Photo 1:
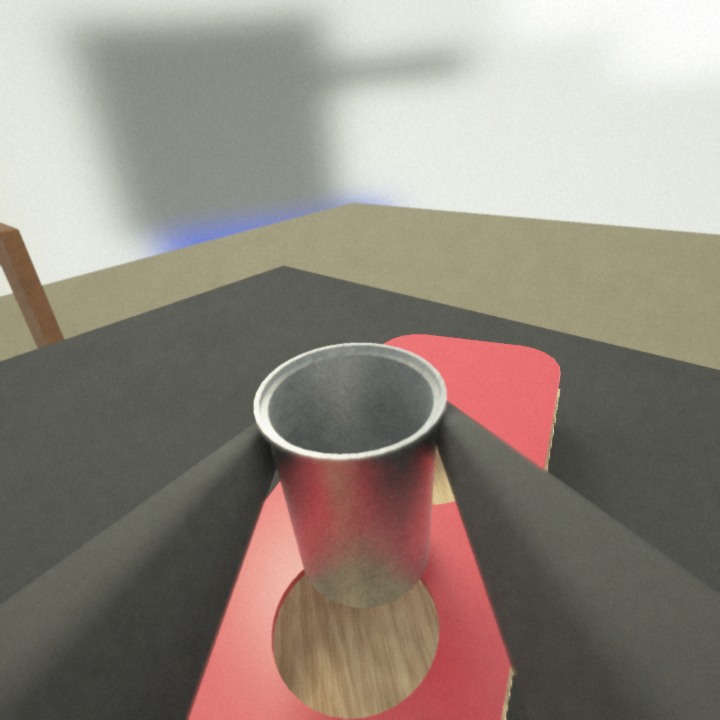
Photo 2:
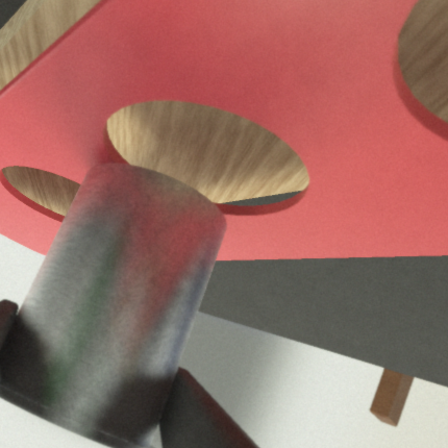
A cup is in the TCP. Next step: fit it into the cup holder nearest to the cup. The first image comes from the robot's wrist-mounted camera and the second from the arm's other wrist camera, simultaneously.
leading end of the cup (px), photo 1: (364, 545)
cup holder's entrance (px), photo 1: (354, 620)
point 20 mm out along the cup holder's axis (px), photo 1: (344, 572)
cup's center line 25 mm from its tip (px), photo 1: (358, 481)
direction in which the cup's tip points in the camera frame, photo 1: [0.08, 0.84, 0.54]
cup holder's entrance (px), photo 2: (199, 167)
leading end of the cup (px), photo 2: (154, 205)
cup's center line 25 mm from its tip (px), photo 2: (113, 302)
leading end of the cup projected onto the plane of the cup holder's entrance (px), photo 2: (159, 190)
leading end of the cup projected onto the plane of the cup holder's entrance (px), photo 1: (366, 554)

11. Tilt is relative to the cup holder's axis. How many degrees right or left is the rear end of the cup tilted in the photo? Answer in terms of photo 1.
2° right.

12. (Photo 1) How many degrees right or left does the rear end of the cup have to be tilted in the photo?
2° left.

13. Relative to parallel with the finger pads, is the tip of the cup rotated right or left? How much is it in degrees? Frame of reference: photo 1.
2 degrees left

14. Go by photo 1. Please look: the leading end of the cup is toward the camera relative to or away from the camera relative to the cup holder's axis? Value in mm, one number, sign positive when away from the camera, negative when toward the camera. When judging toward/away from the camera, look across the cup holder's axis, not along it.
17.5

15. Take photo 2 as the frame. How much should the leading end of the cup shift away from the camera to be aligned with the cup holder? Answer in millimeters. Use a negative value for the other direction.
-17.4
